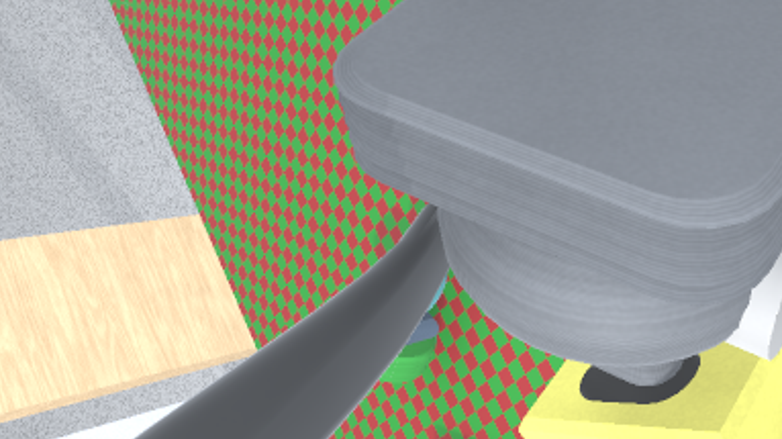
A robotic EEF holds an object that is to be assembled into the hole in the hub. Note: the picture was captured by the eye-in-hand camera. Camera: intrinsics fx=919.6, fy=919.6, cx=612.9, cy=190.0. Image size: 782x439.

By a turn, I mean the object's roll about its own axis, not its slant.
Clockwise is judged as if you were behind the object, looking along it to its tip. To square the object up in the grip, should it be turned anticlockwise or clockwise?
anticlockwise

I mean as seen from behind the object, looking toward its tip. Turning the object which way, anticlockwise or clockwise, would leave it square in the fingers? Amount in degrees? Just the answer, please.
anticlockwise, 28.2 degrees

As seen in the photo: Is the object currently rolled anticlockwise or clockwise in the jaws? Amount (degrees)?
clockwise, 28.2 degrees
